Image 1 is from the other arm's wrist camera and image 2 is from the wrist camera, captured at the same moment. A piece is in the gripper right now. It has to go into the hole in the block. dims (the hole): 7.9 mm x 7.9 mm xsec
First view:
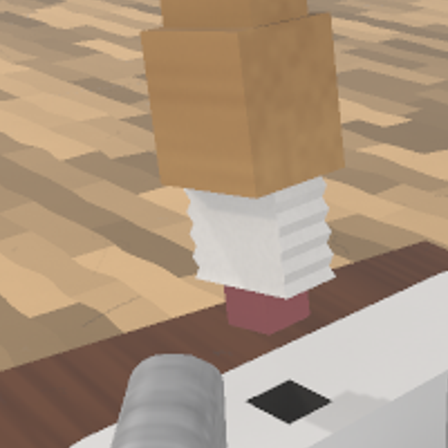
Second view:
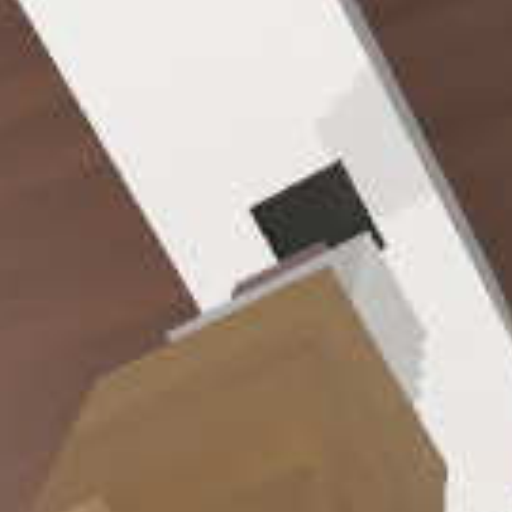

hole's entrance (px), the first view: [289, 401]
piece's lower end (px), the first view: [269, 320]
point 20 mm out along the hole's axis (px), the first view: [288, 254]
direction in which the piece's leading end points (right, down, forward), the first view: [0.10, 0.96, 0.27]
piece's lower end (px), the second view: [303, 302]
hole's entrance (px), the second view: [317, 227]
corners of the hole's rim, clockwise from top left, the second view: [248, 208], [340, 158], [387, 247], [296, 294]
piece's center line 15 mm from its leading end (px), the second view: [277, 396]
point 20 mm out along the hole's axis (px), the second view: [324, 316]
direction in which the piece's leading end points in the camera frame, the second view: [0.22, -0.50, 0.84]
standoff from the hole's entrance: 11.0 mm
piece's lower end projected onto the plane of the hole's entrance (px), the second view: [301, 255]
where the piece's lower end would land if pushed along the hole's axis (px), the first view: [270, 399]

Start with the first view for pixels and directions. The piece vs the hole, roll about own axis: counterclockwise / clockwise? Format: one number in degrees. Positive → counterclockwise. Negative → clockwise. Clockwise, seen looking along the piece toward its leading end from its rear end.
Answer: 1

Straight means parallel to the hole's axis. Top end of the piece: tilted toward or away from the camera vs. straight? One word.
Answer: away

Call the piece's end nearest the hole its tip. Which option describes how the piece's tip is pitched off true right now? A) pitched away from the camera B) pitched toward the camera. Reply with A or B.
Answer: B

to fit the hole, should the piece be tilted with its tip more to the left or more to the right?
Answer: left

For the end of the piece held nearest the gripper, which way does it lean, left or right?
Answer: left

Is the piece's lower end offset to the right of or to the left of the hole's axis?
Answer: left

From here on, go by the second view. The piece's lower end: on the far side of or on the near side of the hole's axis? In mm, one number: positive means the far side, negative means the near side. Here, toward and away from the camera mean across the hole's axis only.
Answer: 2.1

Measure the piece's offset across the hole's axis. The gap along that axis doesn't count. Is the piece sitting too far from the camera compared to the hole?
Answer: Yes
